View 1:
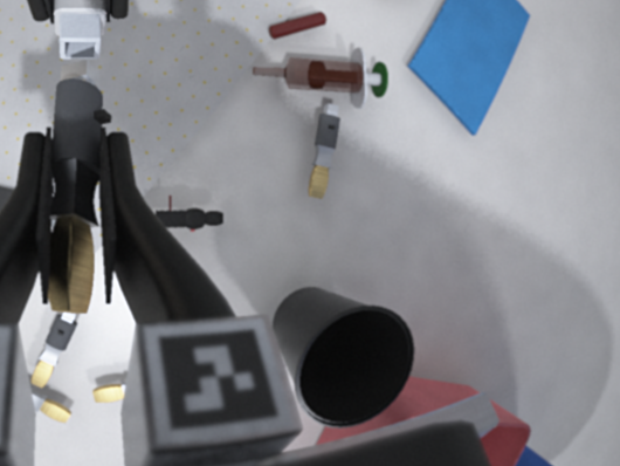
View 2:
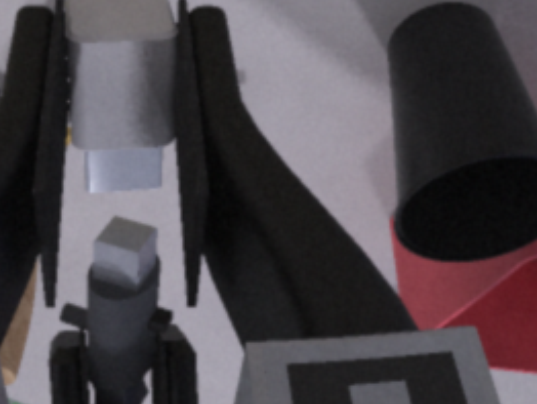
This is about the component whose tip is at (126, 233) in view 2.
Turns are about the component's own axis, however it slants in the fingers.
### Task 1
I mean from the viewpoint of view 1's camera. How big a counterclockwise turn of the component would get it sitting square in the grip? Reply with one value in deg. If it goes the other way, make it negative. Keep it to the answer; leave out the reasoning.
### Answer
-29

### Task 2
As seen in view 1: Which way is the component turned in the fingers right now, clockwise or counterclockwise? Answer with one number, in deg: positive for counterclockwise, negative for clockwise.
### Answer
+29

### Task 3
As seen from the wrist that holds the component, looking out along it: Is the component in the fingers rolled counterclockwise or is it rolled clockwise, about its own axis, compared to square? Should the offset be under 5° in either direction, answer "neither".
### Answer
counterclockwise

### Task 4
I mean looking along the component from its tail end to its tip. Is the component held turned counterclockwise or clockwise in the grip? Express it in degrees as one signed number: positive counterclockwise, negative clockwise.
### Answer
+29
